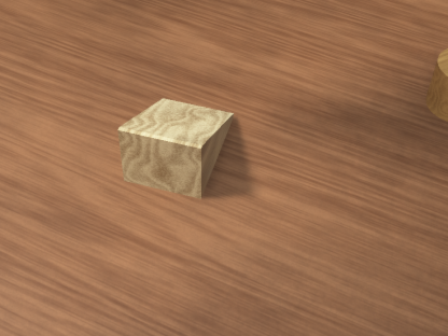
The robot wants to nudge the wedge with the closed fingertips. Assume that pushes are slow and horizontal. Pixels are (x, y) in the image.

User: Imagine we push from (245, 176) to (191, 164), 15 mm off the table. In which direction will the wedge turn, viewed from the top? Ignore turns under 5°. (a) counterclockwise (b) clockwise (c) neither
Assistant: b
